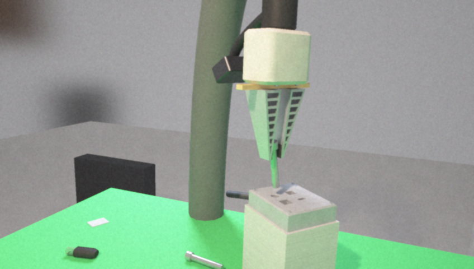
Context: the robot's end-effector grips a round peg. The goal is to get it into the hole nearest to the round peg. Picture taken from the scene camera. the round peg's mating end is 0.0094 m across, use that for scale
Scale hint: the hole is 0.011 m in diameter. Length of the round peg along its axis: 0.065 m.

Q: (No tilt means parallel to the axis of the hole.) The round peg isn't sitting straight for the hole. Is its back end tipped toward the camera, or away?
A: Toward
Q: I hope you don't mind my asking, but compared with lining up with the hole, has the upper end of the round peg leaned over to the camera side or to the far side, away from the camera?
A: Camera side
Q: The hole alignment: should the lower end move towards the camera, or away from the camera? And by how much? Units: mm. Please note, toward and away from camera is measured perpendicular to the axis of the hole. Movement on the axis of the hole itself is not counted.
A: Unclear from this view: somewhere between 9 mm towards and 6 mm away. A closer look or another angle would help.
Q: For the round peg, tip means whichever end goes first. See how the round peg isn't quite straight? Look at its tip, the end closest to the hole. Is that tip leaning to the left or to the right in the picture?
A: Right
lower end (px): [276, 186]
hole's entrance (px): [275, 195]
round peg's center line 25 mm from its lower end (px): [274, 169]
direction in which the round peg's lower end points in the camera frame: [0.12, 0.93, 0.36]
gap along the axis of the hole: 12 mm
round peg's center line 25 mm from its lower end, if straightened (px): [277, 168]
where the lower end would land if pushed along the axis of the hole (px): [275, 195]
